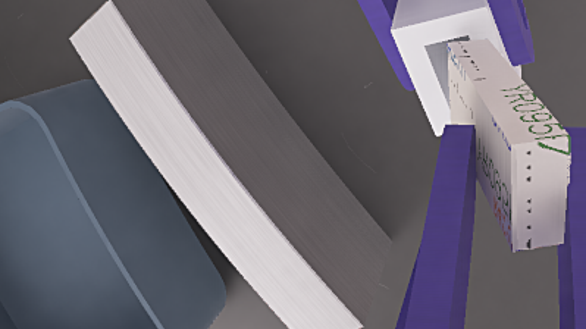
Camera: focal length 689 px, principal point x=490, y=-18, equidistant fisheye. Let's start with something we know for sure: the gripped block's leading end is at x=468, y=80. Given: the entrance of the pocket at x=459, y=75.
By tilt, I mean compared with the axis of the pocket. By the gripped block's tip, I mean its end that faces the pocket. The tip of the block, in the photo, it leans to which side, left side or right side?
left
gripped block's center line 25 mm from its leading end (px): x=495, y=123
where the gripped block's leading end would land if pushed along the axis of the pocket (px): x=469, y=71
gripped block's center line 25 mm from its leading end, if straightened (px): x=464, y=156

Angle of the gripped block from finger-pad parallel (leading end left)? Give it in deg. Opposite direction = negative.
16

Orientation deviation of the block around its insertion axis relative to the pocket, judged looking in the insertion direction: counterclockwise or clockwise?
clockwise

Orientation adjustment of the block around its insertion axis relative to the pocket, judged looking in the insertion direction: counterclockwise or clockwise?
counterclockwise

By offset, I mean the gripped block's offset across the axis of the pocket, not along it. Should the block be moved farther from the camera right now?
Yes

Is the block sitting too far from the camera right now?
No
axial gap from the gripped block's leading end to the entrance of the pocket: 3.4 mm
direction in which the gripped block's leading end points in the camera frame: [-0.23, -0.19, 0.95]

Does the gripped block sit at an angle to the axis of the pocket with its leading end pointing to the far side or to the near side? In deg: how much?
17° to the far side

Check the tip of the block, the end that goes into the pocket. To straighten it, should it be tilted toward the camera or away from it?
Toward the camera

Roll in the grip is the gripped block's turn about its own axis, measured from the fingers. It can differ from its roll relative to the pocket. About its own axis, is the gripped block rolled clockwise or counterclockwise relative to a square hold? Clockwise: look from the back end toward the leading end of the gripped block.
counterclockwise
